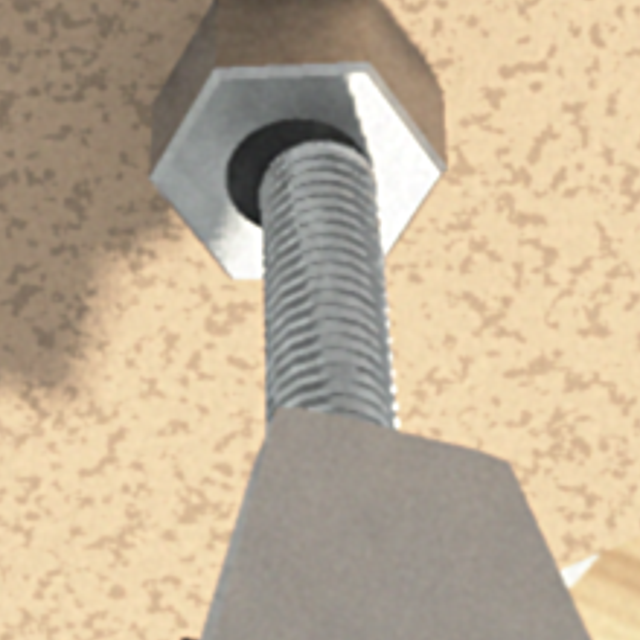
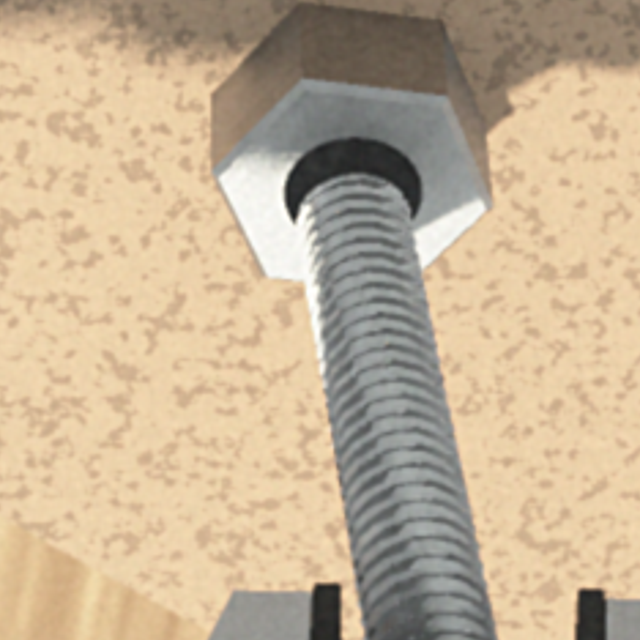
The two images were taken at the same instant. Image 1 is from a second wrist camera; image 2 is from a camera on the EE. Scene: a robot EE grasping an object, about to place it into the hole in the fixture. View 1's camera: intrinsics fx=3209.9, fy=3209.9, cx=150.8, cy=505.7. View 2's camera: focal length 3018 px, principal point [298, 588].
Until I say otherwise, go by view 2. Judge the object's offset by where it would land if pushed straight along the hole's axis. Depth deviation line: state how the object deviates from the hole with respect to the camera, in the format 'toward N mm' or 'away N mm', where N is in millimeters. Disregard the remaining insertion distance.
away 1.2 mm
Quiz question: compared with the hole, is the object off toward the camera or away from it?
Away from it
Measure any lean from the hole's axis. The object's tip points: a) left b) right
a
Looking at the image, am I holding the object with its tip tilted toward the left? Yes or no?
Yes
